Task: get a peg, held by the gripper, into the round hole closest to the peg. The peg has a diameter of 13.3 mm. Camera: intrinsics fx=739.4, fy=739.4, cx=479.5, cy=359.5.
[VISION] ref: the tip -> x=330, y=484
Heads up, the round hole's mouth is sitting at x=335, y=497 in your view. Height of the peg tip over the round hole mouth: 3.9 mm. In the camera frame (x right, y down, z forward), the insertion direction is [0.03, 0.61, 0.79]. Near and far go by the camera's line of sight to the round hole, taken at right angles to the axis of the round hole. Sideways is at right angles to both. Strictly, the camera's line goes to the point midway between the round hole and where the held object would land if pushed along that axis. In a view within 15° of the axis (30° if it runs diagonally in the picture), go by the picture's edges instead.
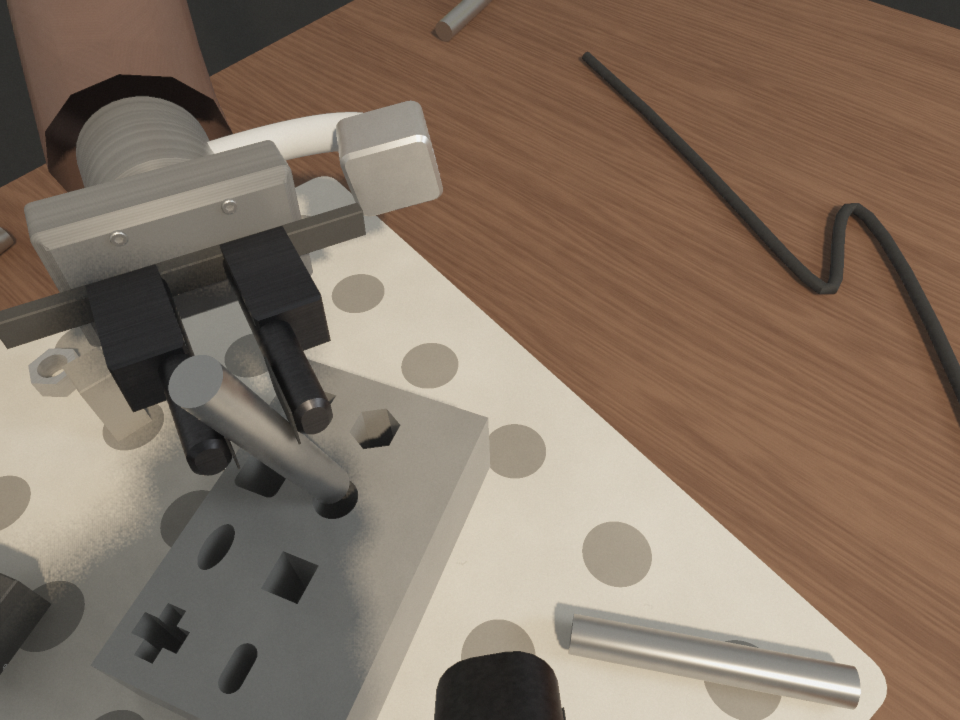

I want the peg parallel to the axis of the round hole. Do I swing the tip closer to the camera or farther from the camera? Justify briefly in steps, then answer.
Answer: Tip at x=330, y=484
50 mm back along its center line: x=269, y=437
If it were straight, that would be at x=297, y=401
The difference has a component of 19.6 px closer to the camera
At about 2.85 px/mm, that's 19.6 / 2.85 = 6.9 mm
Its rear end leans asin(6.9 / 50) = 8° that way, so its tip points farther from the camera
Final answer: closer

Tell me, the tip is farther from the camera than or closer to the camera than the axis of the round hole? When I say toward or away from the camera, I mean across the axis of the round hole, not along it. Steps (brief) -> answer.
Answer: Tip at x=330, y=484, round hole at x=335, y=497
Gap along the axis ≈ 3.9 mm
Pushed straight in, it lands at x=332, y=489
Its miss has a component of 8.4 px farther from the camera
Scale that way ≈ 2.54 px/mm
Offset = 8.4 / 2.54 = 3.3 mm
Final answer: farther

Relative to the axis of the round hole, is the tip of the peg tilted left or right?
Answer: right
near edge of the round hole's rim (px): x=343, y=516
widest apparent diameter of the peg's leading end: 40 px
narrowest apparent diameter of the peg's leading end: 35 px
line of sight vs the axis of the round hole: 30 deg
